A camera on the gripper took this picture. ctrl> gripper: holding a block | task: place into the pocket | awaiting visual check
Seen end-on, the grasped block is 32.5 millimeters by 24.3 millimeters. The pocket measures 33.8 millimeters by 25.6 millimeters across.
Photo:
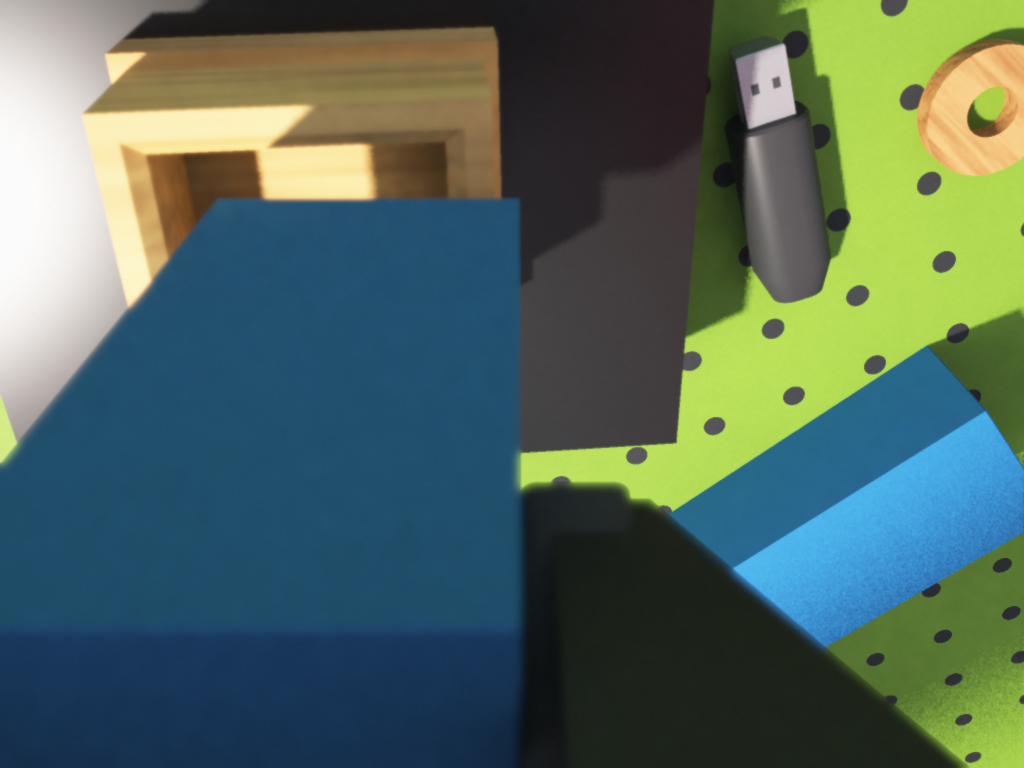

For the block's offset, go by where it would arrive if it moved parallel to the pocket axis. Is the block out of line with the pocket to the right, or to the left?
right
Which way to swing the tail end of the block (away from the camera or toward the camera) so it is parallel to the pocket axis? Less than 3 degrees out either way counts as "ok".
ok
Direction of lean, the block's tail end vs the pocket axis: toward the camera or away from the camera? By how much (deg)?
1.3 degrees toward
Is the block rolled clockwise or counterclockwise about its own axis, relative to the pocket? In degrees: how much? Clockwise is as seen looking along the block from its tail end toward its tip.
0.9 degrees clockwise
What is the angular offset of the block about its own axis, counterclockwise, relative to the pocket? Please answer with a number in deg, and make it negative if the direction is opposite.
-0.9
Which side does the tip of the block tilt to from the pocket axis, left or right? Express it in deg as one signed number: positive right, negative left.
+5.5
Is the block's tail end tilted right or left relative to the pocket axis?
Left
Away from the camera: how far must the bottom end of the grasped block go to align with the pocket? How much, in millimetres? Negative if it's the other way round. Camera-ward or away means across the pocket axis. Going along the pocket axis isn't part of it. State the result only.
-0.5
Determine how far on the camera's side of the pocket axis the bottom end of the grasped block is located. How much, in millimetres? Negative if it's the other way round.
-0.5
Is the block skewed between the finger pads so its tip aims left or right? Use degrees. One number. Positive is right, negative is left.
0.0
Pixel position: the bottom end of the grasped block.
(376, 300)
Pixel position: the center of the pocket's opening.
(310, 258)
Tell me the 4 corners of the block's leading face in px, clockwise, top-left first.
(218, 197), (519, 197), (519, 393), (248, 393)
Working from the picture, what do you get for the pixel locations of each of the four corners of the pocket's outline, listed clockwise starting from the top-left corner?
(141, 159), (447, 147), (457, 344), (184, 359)
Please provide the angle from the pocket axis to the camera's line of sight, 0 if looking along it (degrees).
25.0
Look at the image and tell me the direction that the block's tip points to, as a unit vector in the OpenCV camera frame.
[0.00, -0.48, 0.88]
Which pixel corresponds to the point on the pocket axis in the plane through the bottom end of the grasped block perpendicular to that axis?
(304, 285)
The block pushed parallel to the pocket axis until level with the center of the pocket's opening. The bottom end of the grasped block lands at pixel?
(378, 273)
